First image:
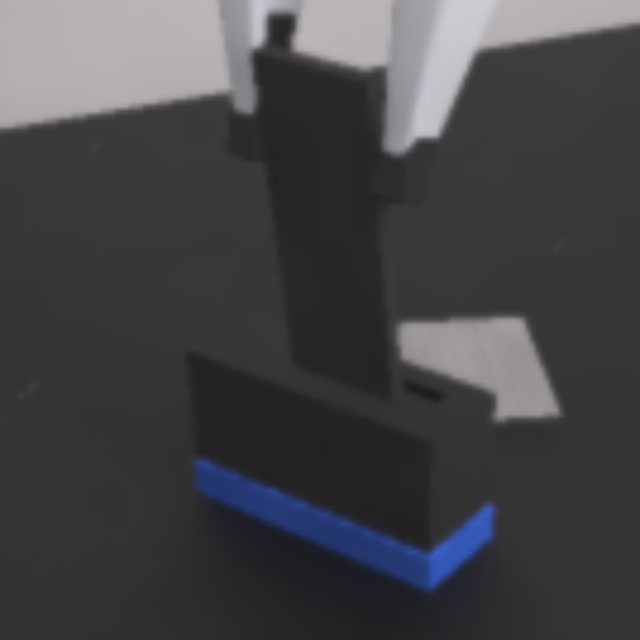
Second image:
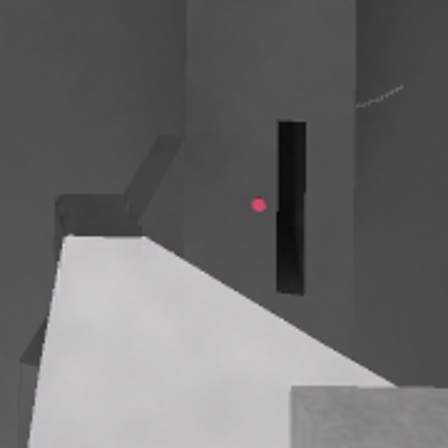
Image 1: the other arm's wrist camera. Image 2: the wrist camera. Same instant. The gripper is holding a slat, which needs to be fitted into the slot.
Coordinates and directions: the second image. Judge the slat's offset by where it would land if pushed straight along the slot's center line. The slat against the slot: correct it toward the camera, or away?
toward the camera
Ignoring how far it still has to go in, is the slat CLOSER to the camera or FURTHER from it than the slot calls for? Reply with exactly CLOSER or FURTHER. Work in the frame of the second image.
FURTHER
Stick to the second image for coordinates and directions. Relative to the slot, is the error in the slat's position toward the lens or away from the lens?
Away from the lens
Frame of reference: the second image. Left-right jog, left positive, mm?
-18.4 mm
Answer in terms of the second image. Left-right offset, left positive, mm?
18.4 mm
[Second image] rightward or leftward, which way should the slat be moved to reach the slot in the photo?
rightward
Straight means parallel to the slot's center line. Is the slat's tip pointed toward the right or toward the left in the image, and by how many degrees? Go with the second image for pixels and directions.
Toward the right, 7°
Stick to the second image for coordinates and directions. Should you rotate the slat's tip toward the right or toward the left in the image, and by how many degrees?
Toward the left, 7°
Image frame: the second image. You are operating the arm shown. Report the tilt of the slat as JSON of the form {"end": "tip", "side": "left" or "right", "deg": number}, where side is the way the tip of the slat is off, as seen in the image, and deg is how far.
{"end": "tip", "side": "right", "deg": 7}
